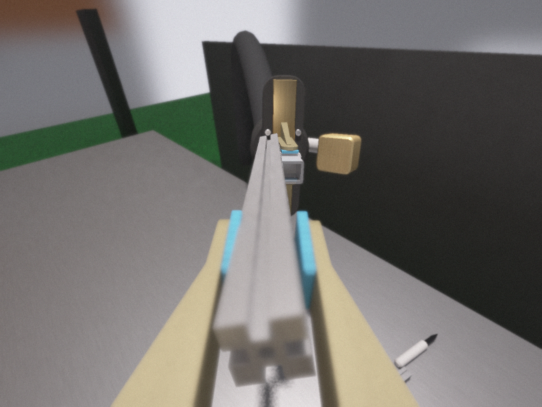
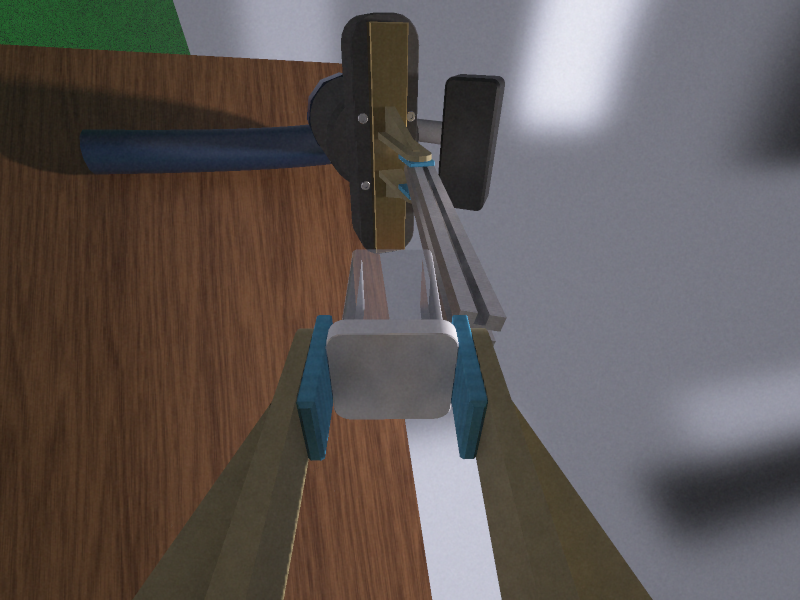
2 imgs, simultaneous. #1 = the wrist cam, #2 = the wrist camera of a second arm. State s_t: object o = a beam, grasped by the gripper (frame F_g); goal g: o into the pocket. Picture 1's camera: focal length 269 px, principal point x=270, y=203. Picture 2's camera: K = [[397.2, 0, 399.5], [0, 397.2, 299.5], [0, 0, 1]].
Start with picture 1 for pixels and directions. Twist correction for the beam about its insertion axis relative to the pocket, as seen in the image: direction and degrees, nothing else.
clockwise 13°

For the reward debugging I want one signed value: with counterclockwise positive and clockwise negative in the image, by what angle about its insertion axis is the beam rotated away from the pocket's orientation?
13°

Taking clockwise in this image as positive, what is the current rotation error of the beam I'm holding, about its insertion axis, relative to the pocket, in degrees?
-13°

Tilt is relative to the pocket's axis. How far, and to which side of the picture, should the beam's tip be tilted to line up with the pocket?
3° to the left

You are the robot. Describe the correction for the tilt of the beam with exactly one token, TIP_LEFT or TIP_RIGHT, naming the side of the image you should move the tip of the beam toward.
TIP_LEFT

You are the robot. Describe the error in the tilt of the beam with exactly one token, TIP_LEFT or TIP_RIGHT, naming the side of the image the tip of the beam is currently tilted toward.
TIP_RIGHT

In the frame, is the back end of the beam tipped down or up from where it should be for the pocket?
down

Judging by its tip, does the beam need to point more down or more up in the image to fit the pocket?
down

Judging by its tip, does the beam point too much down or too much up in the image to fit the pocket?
up

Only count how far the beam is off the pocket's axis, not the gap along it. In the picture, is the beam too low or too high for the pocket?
It's too high in the picture.

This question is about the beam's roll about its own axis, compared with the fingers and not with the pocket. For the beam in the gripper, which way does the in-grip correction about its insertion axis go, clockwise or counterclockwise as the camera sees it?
clockwise

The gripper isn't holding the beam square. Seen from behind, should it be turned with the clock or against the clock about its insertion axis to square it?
It should be turned with the clock.

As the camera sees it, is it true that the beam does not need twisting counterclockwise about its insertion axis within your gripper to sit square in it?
Yes

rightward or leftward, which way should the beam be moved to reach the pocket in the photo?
rightward

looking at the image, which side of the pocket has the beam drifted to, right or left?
left
